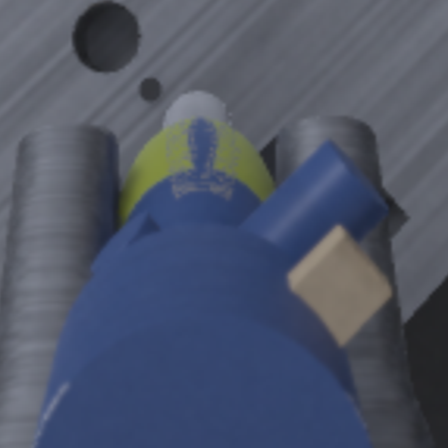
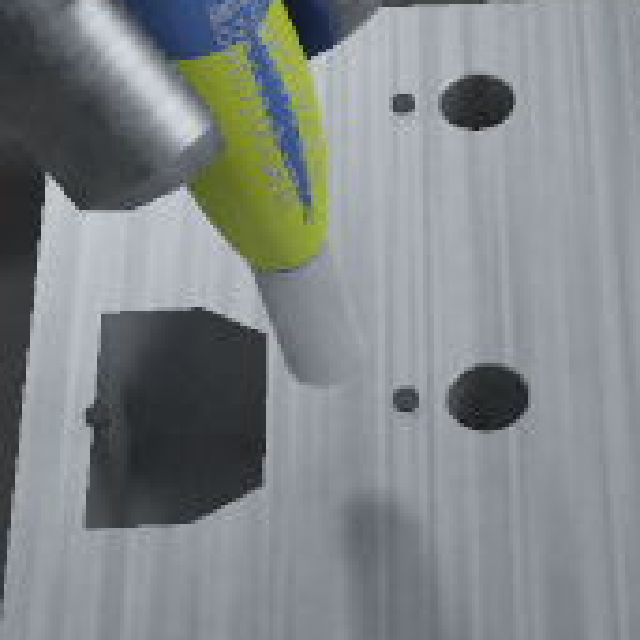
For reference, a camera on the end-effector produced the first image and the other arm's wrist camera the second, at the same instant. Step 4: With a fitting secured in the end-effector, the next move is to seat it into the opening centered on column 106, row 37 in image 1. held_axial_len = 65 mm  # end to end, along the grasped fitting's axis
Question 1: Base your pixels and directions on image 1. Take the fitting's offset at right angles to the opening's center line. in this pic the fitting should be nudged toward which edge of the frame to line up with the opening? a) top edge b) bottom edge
a
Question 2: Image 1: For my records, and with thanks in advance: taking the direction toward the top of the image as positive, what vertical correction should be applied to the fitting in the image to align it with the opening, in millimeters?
+7.3 mm
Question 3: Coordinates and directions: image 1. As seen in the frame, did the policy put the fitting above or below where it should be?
Below
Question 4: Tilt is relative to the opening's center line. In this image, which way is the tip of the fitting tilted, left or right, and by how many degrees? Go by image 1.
Left, 2 degrees
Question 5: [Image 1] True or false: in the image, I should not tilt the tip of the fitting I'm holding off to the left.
True
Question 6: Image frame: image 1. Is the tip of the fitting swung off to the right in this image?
No.
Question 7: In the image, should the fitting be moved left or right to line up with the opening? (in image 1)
Left
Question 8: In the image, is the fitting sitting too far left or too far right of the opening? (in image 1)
Right
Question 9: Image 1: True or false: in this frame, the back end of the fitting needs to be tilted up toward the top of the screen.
True
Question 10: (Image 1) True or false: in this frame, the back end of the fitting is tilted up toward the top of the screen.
False
